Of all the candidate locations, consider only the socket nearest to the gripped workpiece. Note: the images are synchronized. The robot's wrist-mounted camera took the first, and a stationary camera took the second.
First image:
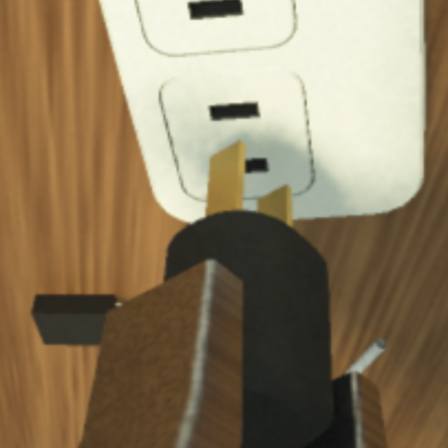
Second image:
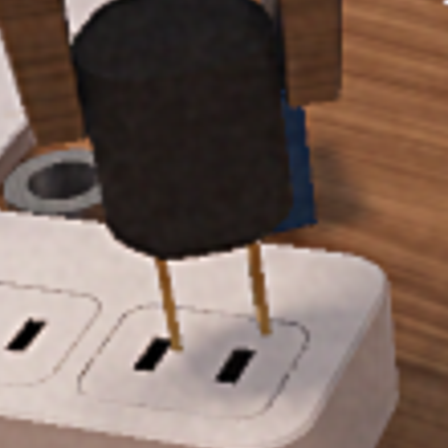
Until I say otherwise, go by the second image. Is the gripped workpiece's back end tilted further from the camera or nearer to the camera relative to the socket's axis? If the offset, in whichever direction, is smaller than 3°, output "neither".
neither
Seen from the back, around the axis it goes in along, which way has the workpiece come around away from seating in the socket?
Counterclockwise
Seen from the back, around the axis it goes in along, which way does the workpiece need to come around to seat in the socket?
Clockwise
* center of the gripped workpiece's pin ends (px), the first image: x=251, y=171
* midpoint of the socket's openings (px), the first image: x=239, y=139
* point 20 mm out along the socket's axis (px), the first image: x=234, y=227
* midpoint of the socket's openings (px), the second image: x=194, y=359
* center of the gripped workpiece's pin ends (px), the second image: x=219, y=333
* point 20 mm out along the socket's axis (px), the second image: x=174, y=241
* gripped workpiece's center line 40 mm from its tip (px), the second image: x=179, y=79
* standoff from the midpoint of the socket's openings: 4.0 mm
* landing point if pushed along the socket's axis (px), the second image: x=223, y=356
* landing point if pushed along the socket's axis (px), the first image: x=252, y=155
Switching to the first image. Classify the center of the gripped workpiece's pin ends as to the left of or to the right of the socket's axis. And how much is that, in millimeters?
right, 2.3 mm
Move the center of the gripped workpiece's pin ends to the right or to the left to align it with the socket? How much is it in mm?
left, 2.3 mm
